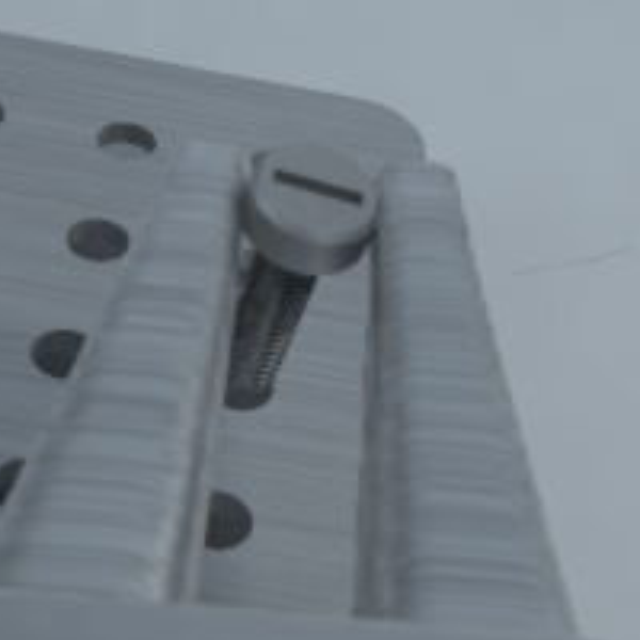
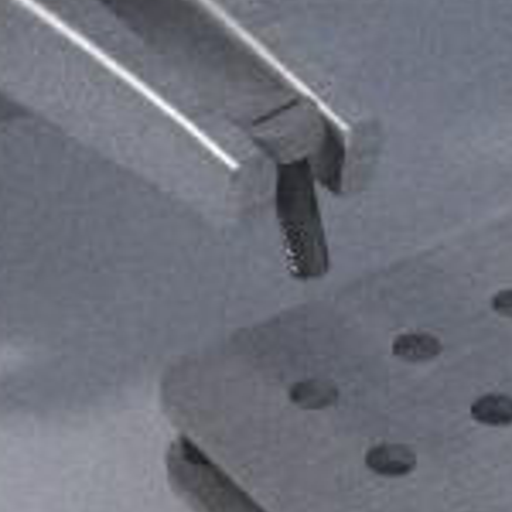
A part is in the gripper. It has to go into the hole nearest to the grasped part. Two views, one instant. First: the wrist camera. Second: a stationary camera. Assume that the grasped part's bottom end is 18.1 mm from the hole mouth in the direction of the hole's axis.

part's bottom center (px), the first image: [246, 366]
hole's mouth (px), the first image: [215, 520]
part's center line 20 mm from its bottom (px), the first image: [315, 194]
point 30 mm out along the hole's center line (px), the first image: [268, 250]
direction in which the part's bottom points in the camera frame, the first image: [-0.28, 0.69, 0.67]
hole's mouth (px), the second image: [313, 394]
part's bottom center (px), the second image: [310, 269]
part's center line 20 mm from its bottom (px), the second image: [277, 117]
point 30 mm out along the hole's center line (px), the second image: [309, 181]
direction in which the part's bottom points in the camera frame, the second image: [0.22, 0.72, 0.65]
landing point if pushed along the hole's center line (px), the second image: [313, 393]
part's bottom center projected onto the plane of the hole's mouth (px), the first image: [215, 520]
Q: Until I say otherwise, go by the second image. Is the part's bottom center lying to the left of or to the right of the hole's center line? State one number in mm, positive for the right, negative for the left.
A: 0.0
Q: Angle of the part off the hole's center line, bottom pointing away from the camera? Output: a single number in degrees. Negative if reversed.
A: -1
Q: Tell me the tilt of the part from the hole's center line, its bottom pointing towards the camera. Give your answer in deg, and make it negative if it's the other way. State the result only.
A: 1
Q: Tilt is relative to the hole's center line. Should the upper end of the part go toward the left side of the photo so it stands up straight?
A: No
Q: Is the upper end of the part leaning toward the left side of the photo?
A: Yes
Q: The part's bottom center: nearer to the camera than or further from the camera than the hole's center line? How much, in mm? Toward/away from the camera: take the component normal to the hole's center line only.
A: further, 0.1 mm
